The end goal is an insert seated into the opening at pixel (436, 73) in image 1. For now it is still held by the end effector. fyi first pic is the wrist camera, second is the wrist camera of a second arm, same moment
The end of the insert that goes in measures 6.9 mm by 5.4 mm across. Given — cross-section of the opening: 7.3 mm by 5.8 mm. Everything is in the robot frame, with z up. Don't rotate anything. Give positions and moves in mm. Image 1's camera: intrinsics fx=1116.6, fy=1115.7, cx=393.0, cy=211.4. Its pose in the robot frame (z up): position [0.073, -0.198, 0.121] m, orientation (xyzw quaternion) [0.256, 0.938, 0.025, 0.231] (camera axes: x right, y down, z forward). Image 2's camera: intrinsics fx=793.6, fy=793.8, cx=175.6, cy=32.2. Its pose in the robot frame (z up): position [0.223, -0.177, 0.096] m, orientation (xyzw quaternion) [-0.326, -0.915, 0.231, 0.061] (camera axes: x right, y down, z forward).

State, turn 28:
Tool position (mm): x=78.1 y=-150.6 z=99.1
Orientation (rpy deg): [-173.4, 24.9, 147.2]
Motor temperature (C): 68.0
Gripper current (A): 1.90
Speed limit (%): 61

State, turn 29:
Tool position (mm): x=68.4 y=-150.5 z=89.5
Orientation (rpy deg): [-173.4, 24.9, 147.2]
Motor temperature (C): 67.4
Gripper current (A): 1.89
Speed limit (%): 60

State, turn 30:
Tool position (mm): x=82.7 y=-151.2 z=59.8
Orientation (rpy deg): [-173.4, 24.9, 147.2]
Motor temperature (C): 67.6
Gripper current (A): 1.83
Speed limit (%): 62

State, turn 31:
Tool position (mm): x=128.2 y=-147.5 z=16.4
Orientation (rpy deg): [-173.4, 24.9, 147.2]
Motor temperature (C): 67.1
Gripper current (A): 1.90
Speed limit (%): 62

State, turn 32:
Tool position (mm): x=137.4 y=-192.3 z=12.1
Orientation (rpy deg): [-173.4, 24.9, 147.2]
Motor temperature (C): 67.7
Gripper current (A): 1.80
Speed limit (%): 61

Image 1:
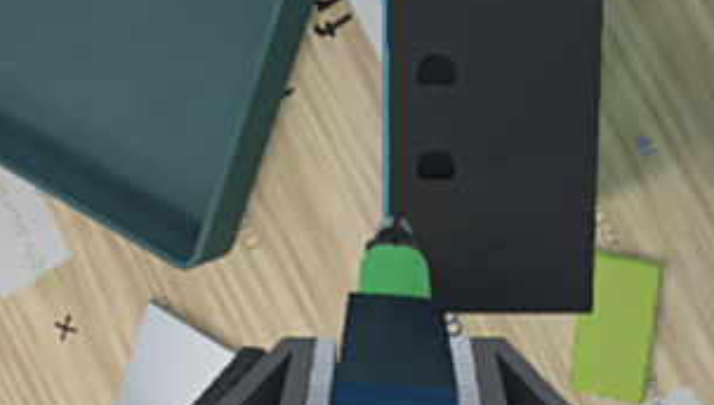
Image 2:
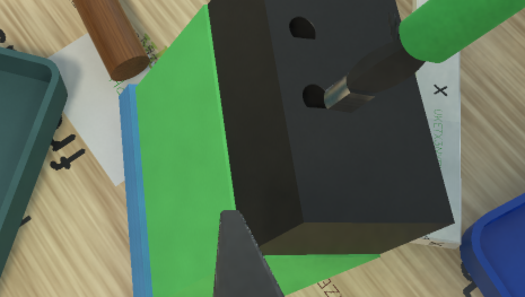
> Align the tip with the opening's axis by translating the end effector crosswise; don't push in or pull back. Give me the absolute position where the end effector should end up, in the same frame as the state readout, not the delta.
x=116.3 y=-211.4 z=8.7
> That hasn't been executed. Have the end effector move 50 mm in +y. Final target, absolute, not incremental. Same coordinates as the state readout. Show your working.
Now at x=137.4 y=-192.3 z=12.1
Move by x=0.0 y=50.0 z=0.0
x: 137.4 + 0.0 = 137.4
y: -192.3 + 50.0 = -142.3
z: 12.1 + 0.0 = 12.1
So: x=137.4 y=-142.3 z=12.1
